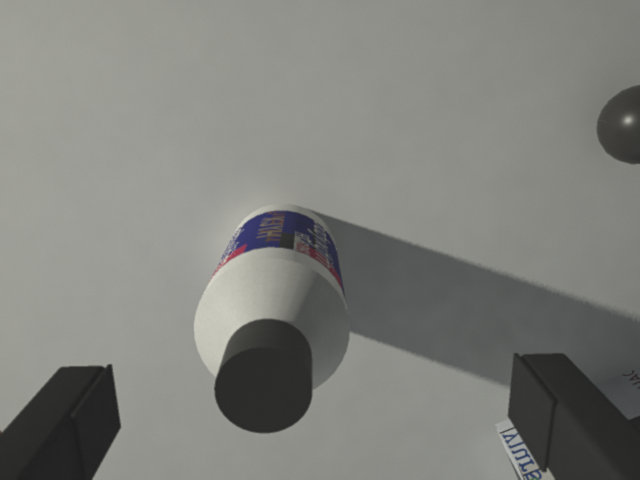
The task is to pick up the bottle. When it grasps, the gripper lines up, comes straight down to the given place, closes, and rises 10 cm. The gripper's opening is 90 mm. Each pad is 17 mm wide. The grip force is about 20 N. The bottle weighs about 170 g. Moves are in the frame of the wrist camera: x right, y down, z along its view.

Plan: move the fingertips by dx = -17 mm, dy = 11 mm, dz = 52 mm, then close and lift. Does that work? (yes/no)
yes

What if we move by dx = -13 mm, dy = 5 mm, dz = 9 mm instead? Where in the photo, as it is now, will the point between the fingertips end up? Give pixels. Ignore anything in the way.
[261, 400]

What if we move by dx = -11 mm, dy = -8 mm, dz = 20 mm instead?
[273, 338]

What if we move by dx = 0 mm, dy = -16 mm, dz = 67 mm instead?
[316, 292]

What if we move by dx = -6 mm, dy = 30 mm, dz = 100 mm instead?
[302, 393]
